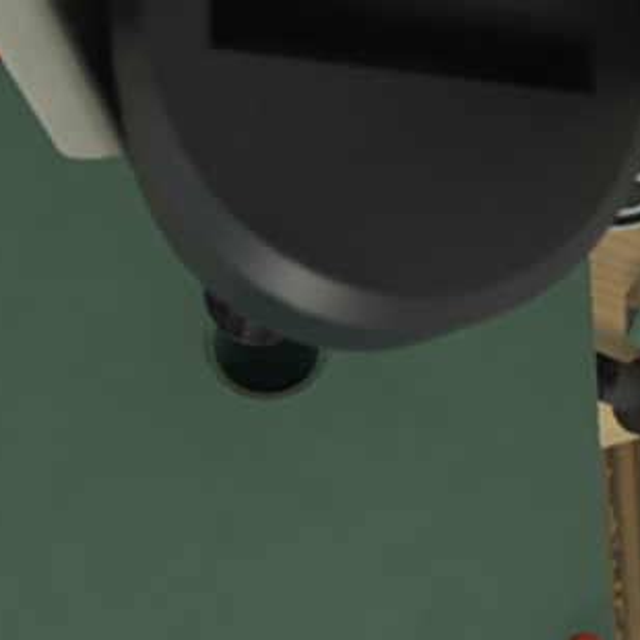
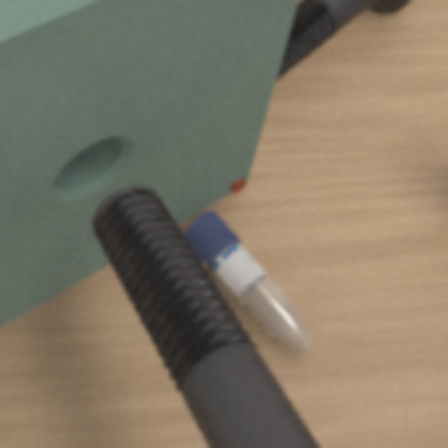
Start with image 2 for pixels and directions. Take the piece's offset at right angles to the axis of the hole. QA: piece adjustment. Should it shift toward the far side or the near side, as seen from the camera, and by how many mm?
Near side, 3.9 mm
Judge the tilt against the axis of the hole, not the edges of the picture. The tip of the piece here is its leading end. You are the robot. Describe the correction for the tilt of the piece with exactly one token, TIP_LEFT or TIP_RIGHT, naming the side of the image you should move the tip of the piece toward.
TIP_LEFT
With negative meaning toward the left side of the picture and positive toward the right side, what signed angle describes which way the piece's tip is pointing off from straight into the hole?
+3.2°
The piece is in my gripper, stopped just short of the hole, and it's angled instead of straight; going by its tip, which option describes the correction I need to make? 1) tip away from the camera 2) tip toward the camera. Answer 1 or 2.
2
